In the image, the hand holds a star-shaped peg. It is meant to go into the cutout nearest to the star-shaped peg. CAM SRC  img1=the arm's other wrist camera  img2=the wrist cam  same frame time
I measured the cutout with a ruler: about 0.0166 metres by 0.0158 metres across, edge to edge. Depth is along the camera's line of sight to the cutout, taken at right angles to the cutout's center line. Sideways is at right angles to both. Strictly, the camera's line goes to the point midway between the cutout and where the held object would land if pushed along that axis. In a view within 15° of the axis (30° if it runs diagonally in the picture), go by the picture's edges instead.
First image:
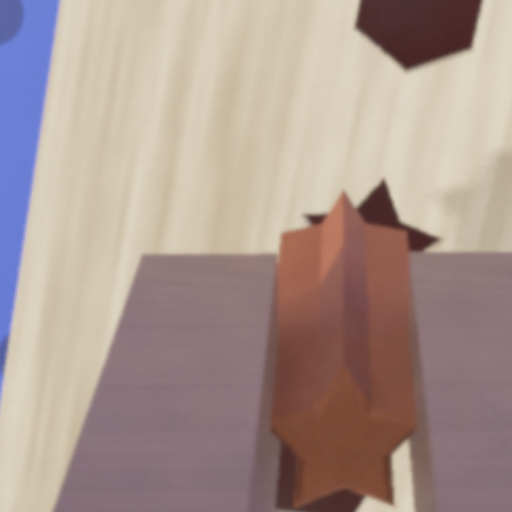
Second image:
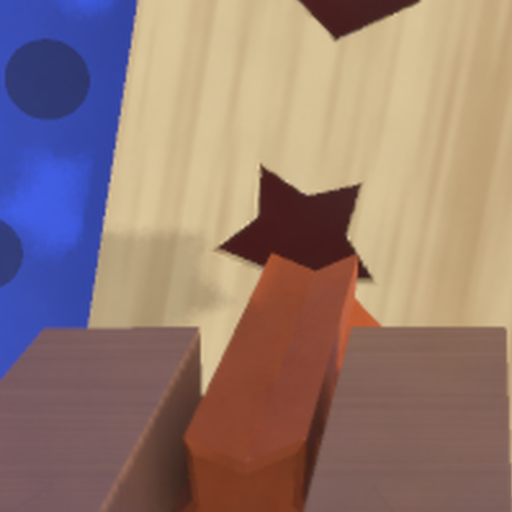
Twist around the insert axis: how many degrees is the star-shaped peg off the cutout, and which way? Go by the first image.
11°, counterclockwise

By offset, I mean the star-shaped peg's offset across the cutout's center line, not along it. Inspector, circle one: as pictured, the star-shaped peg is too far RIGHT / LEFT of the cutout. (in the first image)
Left

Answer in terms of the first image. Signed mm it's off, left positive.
3 mm

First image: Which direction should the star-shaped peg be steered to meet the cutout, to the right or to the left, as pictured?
It should be steered to the right.

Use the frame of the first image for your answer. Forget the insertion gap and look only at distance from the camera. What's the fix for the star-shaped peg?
Move it away from the camera.
